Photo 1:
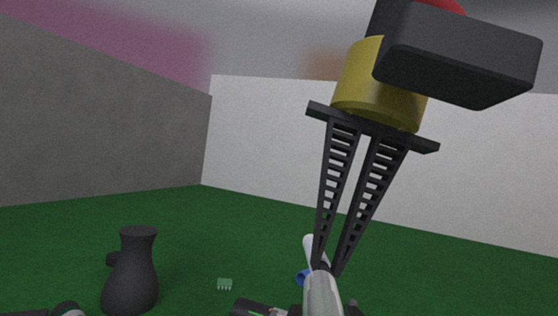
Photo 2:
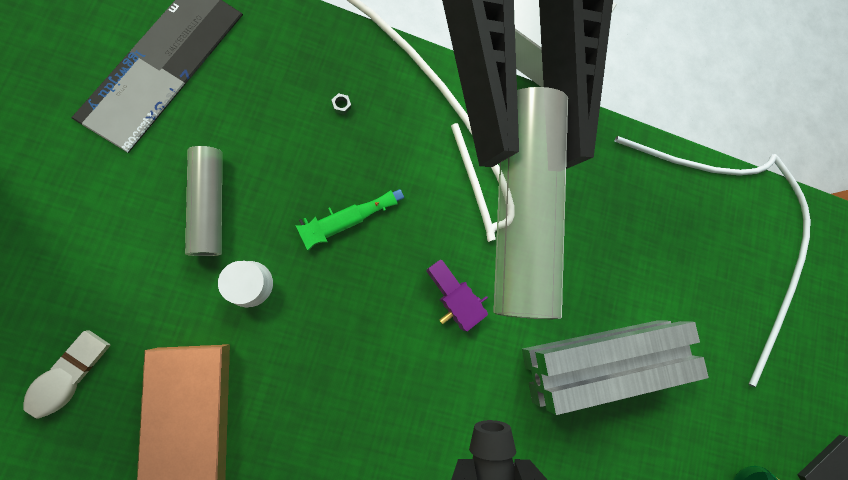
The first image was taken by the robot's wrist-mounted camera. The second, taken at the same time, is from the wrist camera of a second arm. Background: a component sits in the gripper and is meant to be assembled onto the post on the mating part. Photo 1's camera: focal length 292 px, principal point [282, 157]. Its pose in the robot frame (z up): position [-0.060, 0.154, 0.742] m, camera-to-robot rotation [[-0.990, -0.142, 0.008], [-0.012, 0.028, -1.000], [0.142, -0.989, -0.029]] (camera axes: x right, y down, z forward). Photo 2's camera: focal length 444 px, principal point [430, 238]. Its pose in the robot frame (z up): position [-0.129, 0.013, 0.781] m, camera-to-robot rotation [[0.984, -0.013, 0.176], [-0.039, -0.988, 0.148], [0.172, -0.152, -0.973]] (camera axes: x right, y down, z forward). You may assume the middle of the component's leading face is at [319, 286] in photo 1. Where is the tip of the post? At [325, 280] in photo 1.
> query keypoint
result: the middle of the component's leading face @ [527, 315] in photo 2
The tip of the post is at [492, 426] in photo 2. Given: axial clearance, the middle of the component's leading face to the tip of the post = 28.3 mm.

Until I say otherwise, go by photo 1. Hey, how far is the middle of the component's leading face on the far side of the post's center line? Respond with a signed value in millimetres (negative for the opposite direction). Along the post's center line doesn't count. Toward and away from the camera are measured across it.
-8.2
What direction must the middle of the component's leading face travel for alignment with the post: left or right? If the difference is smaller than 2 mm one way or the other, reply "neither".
Right
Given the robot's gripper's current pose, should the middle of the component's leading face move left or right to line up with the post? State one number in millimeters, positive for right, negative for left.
3.8
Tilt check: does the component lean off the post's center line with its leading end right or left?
Right
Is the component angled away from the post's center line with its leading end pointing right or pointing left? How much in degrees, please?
Right, 4°
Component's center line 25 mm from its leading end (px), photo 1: [322, 308]
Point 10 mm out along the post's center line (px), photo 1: [327, 286]
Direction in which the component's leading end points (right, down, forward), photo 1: [0.08, 0.06, 0.99]
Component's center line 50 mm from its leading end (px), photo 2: [534, 116]
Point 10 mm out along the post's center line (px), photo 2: [492, 386]
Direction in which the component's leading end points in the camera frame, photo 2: [-0.05, 1.00, -0.08]
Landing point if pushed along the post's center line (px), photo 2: [527, 433]
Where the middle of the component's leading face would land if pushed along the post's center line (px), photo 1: [314, 269]
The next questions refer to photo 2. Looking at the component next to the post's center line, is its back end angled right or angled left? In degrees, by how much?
Right, 2°
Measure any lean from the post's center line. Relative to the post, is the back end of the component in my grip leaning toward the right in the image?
Yes
